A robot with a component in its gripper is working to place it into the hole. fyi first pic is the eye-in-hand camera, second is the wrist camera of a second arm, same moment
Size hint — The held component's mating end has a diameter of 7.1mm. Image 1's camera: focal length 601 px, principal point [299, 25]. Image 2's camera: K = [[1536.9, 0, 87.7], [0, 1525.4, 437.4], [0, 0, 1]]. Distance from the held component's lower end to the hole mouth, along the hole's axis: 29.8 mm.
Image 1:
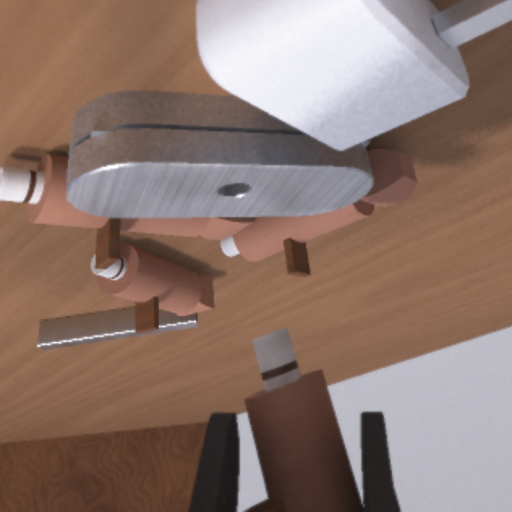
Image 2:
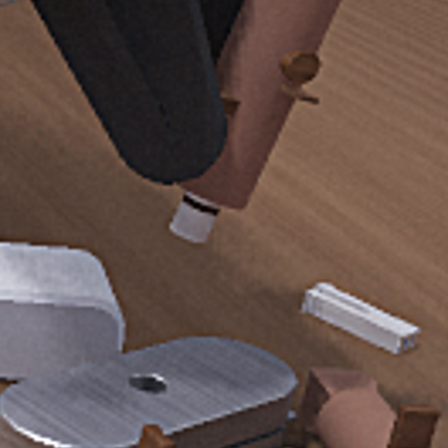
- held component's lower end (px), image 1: [269, 333]
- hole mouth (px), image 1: [234, 190]
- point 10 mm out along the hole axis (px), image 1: [238, 235]
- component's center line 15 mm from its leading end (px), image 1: [293, 420]
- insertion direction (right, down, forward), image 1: [-0.15, -0.79, 0.60]
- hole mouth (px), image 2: [149, 383]
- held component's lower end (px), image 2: [187, 234]
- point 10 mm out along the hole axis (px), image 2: [158, 337]
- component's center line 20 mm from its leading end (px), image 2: [231, 136]
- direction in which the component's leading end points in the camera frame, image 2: [-0.38, 0.85, 0.37]
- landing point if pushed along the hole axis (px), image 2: [158, 376]
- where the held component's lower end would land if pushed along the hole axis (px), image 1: [253, 188]

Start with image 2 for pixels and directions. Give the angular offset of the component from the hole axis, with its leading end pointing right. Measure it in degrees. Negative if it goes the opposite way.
-12.6

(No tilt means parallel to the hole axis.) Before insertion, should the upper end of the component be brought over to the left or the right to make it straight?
left

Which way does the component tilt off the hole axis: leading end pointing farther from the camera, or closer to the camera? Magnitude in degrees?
6.0° closer

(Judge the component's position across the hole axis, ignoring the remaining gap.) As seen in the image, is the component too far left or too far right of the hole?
Too far right

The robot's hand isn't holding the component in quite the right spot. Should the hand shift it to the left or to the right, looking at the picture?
It should shift it to the left.

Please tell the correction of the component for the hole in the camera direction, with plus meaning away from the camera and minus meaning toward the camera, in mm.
-4.0 mm

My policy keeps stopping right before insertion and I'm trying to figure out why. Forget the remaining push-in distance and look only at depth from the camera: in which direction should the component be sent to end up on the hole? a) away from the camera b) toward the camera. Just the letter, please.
b

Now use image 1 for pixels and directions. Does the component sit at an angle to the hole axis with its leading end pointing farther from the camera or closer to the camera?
closer

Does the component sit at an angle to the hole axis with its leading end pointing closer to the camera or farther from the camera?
closer
